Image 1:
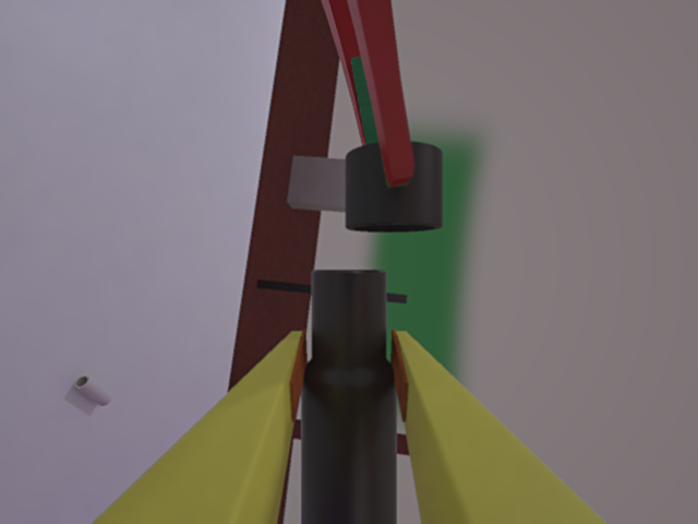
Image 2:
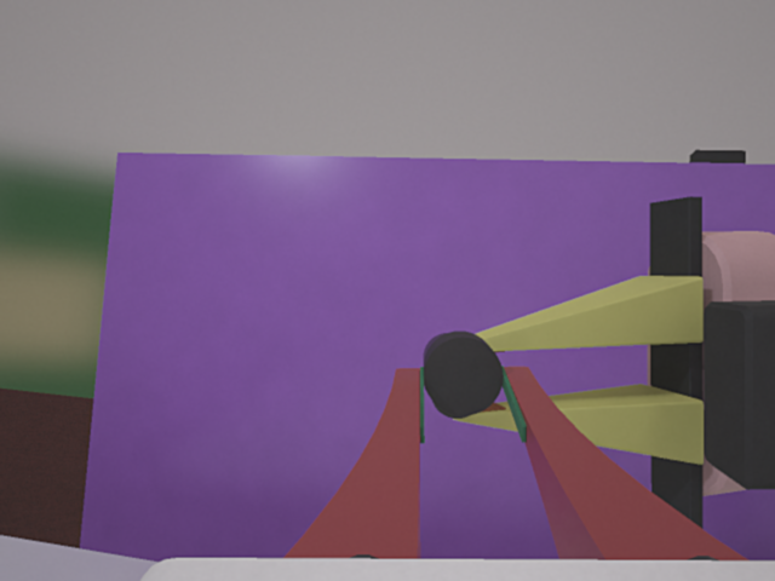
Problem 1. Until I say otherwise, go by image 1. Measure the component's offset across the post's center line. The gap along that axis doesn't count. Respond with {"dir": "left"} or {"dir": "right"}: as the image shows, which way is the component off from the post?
{"dir": "right"}
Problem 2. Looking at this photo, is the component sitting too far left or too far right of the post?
It's sitting too far right.
